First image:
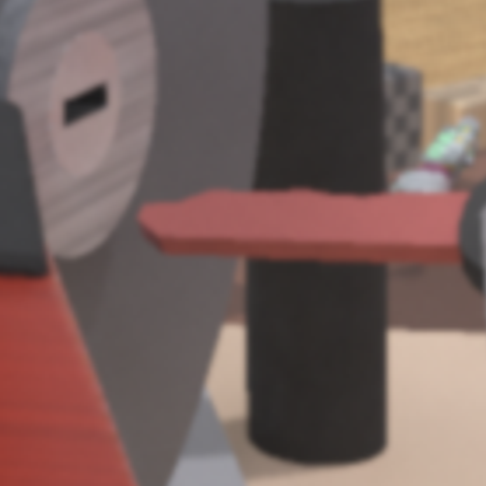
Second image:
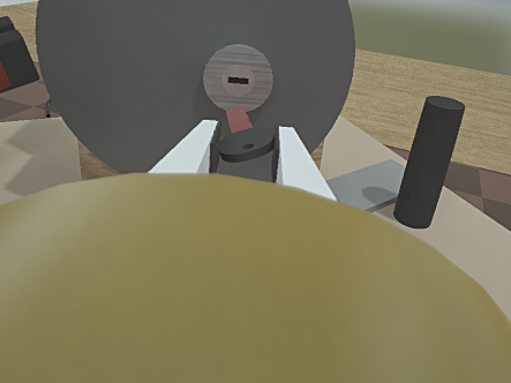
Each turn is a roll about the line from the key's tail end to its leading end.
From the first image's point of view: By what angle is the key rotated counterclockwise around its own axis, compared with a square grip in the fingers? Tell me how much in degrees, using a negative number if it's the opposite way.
18
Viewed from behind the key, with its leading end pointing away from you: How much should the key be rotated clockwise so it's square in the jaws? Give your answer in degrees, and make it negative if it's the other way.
18
